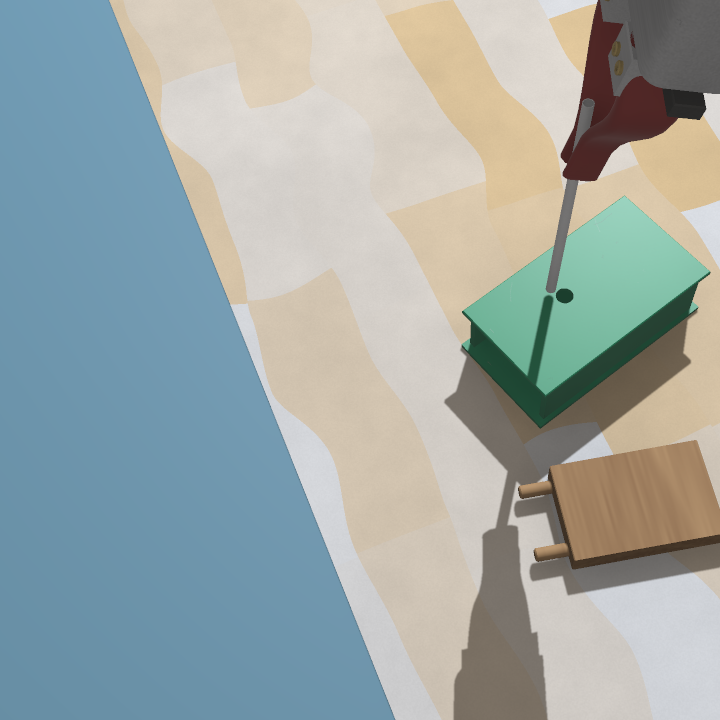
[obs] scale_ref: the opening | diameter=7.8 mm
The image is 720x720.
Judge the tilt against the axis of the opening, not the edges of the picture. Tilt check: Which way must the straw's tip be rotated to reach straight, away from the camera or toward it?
The tip must be rotated 3.6° away from the camera.

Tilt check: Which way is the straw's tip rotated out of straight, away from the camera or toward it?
The tip is rotated 3.6° toward the camera.

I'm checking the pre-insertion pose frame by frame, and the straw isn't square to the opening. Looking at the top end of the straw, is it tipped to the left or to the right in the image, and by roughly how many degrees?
To the right, about 1.9°

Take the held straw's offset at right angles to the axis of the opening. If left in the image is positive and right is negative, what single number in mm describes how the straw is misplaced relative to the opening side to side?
+6.4 mm

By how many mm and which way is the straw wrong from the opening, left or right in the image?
6.4 mm left

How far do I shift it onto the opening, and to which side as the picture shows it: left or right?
6.4 mm to the right
